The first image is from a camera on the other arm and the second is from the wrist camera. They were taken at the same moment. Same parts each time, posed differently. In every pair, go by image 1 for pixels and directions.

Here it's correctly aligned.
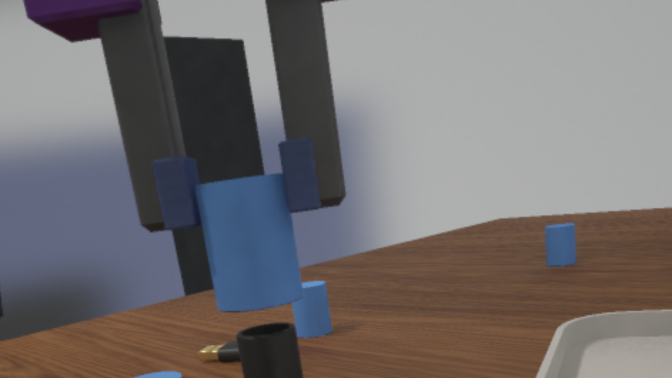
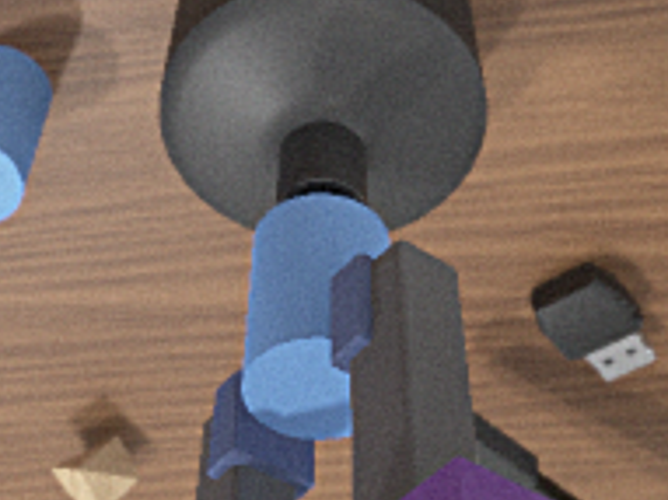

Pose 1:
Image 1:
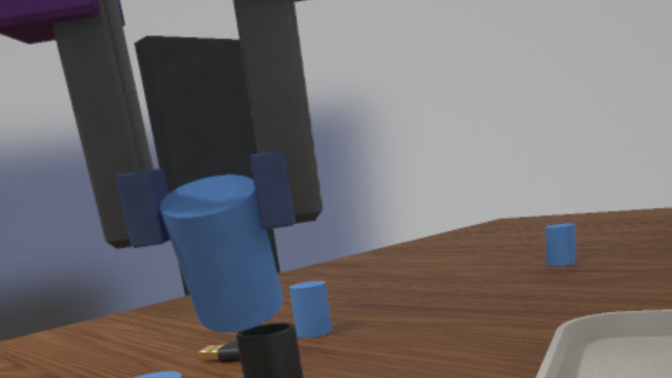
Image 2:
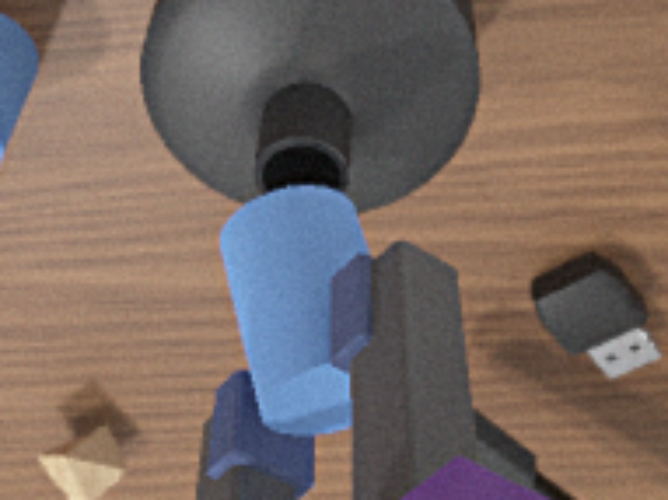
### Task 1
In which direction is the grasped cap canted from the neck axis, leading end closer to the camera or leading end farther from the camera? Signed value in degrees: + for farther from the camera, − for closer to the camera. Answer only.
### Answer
21

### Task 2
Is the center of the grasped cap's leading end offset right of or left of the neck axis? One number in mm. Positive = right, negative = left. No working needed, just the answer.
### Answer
-5

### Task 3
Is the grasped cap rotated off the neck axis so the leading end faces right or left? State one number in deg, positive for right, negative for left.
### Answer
5

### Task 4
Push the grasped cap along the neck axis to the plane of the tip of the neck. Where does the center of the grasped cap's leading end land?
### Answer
(245, 333)

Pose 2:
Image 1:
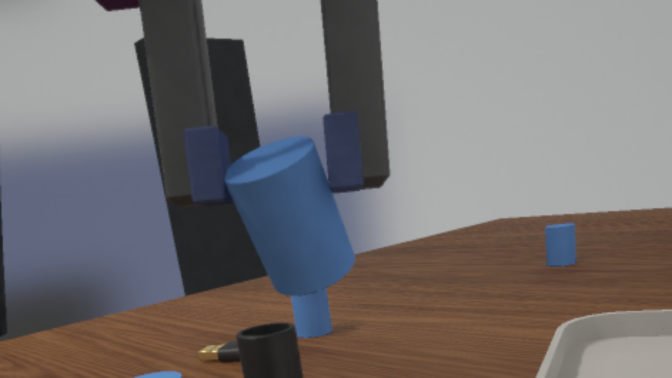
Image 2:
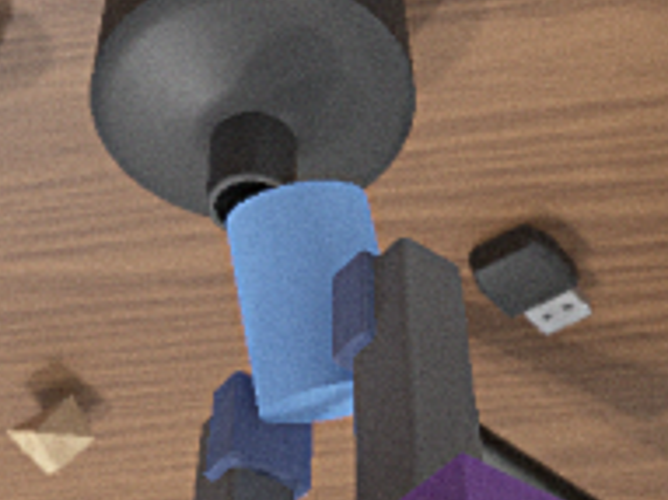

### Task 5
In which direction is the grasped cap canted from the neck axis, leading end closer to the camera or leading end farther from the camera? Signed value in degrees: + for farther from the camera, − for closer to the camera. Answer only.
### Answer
20

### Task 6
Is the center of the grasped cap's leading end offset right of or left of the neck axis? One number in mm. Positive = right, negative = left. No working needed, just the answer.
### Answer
13

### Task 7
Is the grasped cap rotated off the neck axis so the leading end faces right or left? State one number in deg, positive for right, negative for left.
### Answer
14

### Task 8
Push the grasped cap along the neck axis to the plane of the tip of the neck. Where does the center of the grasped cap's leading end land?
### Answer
(321, 321)
